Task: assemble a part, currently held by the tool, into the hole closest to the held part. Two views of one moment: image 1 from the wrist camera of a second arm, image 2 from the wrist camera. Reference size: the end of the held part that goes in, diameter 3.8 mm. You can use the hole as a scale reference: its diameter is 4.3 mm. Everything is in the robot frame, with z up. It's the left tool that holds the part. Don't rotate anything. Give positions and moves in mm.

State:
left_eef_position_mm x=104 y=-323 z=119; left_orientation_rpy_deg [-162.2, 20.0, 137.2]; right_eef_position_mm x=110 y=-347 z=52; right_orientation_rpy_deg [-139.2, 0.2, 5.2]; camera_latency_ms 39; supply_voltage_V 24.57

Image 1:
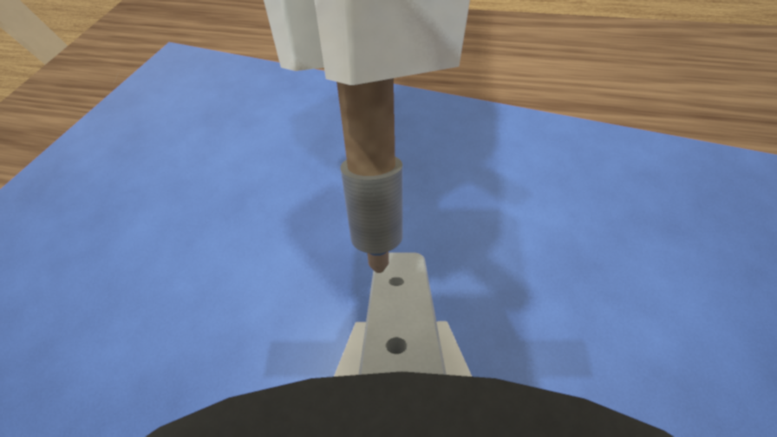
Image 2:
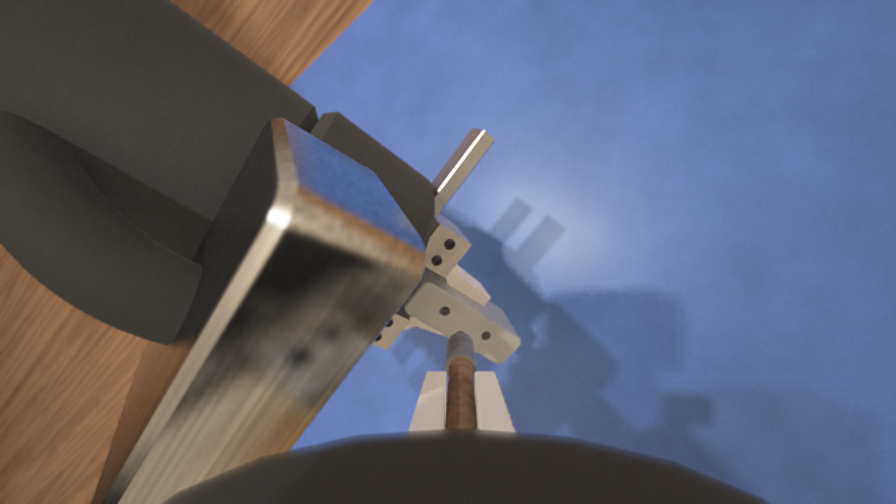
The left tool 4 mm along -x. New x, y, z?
x=100 y=-323 z=119
